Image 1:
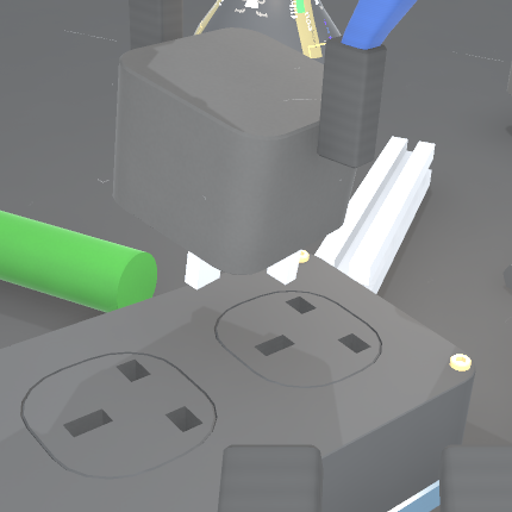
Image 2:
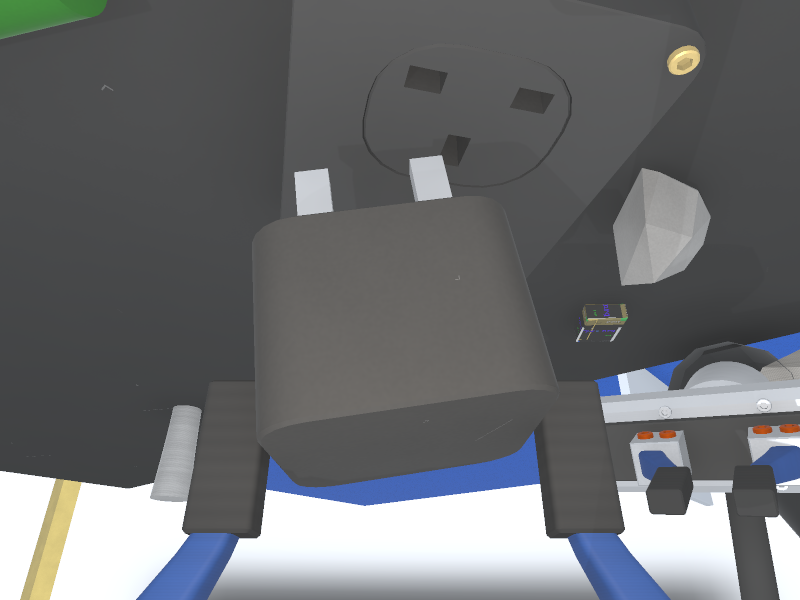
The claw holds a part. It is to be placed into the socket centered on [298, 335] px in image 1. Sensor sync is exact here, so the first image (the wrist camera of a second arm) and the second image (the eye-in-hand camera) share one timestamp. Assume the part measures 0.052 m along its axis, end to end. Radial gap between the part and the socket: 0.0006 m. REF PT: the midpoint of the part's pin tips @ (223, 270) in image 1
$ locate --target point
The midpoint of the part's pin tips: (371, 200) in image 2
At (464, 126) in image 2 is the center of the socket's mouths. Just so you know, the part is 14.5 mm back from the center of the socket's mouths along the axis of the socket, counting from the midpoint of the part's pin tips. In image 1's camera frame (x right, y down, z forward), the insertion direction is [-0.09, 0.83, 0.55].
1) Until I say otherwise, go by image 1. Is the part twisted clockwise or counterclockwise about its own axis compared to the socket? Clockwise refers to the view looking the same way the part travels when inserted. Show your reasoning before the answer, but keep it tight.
Across its leading end, its midline runs from (182, 244) to (265, 297)
Matched to the socket, that would run from (192, 240) to (255, 302)
So it's rolled about 13° counterclockwise
Final answer: Counterclockwise

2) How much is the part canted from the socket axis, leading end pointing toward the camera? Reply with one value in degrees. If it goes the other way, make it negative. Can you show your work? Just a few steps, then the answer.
If it were straight, the part would be seen about 60° from end-on
It's seen about 54° from end-on
Its tail end leans 60 - 54 = 6° toward the camera, so its leading end points away from the camera
Final answer: -6

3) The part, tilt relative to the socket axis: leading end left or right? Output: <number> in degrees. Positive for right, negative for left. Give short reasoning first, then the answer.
Leading end at (223, 270)
50 mm back along its center line: (250, 85)
If it were straight, that would be at (220, 73)
The difference has a component of 29.9 px right
At about 4.65 px/mm, that's 29.9 / 4.65 = 6.4 mm
Its tail end leans asin(6.4 / 50) = 7° that way, so its leading end points left
Final answer: -7

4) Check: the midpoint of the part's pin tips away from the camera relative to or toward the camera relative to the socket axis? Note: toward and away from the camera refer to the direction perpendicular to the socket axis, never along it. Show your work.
Image 1: leading end at (223, 270), socket at (298, 335)
Image 2: leading end at (371, 200), socket at (464, 126)
Let g be the gap along the axis, d the offset away from image 1's camera, and s the offset to the right in image 1
s ≈ -19.1 mm
In image 1 it looks 15.5 mm out along the axis: 0.82 g + 0.57 d + 0.03 s = 15.5
In image 2 it looks 12.9 mm out along the axis: 0.7 g - 0.61 d - 0.38 s = 12.9
Solving: g = 14.5 mm, d = 7.4 mm
Final answer: Away

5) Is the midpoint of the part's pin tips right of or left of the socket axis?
Left

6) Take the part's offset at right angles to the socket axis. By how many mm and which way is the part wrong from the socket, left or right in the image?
19.1 mm left
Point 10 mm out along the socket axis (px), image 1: (299, 302)
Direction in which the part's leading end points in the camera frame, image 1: [-0.22, 0.77, 0.60]
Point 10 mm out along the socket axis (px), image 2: (466, 162)
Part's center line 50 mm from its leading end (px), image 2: (408, 435)
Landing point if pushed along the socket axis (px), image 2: (373, 148)
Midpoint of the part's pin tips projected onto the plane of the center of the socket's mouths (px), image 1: (223, 318)
